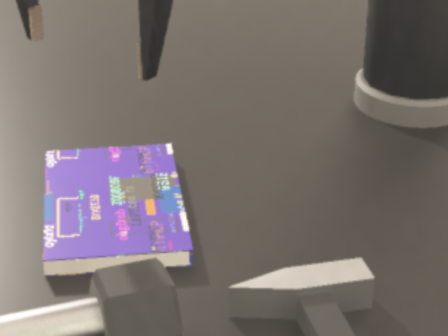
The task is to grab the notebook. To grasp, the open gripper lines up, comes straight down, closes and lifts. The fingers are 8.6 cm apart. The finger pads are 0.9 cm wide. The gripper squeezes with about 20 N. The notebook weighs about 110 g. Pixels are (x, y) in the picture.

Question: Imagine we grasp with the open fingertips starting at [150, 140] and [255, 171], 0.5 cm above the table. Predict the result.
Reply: The fingers miss it, and close on air.
